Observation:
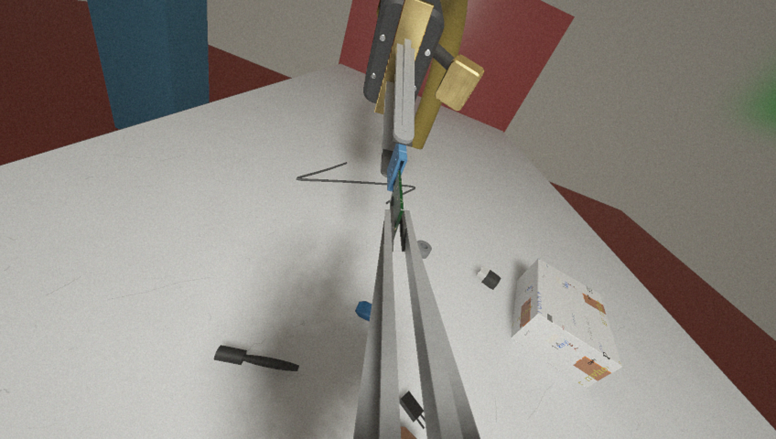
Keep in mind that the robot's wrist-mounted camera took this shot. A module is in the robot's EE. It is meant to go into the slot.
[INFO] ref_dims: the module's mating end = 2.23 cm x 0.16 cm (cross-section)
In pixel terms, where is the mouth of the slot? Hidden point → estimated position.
(396, 175)
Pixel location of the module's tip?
(395, 186)
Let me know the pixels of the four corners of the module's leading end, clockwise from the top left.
(398, 170), (400, 170), (392, 201), (389, 201)
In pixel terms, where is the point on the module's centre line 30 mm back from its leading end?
(396, 217)
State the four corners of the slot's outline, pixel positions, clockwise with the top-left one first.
(400, 160), (404, 161), (393, 190), (389, 189)
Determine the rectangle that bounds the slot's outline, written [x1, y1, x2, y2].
[389, 160, 404, 190]
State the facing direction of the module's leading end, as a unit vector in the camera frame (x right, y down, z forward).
[0.00, -0.63, 0.78]
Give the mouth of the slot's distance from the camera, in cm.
16.8 cm
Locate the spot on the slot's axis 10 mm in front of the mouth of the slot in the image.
(397, 186)
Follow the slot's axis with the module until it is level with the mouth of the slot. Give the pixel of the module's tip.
(394, 180)
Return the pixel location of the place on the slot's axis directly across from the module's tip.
(397, 182)
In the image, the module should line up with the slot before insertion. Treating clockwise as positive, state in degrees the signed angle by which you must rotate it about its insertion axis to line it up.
+3°
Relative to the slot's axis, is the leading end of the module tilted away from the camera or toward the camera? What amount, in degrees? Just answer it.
Away, 8°
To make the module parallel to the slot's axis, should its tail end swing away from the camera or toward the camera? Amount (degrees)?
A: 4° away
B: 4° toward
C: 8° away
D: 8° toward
C
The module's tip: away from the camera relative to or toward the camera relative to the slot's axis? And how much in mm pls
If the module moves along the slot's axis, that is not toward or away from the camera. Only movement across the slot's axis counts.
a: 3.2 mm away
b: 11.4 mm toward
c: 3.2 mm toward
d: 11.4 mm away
a
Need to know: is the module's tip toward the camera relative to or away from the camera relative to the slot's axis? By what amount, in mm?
Away, 3.2 mm
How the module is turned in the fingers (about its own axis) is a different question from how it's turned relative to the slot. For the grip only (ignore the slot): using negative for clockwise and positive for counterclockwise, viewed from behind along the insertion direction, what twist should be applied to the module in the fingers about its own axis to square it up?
11°
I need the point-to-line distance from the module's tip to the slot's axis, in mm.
3.5 mm
